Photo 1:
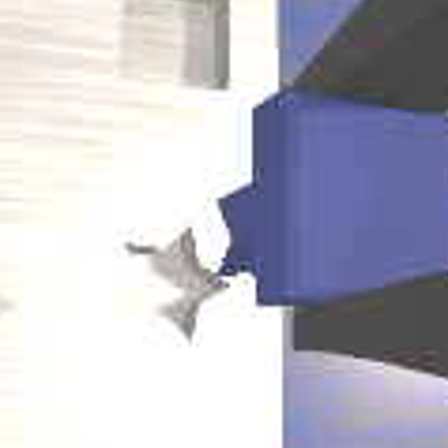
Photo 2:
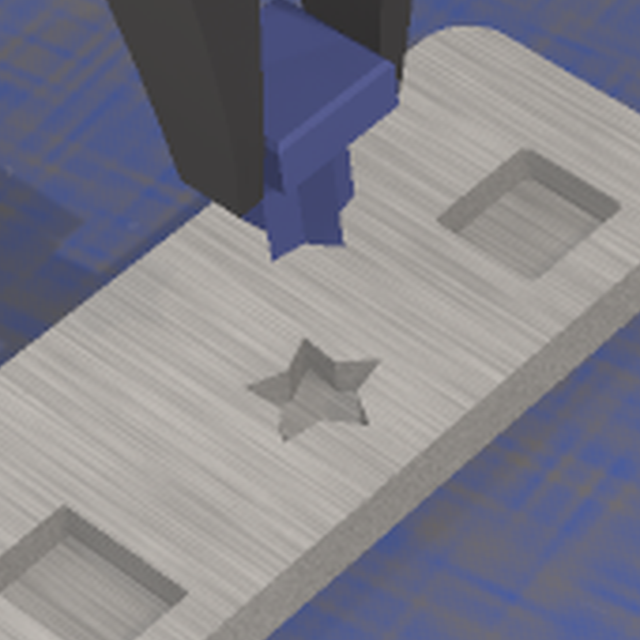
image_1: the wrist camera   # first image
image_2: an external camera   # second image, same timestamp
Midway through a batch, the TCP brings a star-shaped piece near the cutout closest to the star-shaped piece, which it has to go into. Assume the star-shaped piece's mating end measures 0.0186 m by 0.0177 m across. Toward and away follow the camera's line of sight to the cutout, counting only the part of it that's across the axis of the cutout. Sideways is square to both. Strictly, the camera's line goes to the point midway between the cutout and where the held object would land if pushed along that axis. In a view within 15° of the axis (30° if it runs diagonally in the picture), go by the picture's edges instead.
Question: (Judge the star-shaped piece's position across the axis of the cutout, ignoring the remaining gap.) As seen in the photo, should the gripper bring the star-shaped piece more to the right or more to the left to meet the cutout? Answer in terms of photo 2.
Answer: It should bring it more to the left.
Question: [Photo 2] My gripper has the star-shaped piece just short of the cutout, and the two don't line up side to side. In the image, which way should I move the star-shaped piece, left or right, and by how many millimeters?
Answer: Left, 1.0 mm
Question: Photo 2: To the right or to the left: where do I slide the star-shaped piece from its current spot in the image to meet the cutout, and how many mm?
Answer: To the left, 1.0 mm
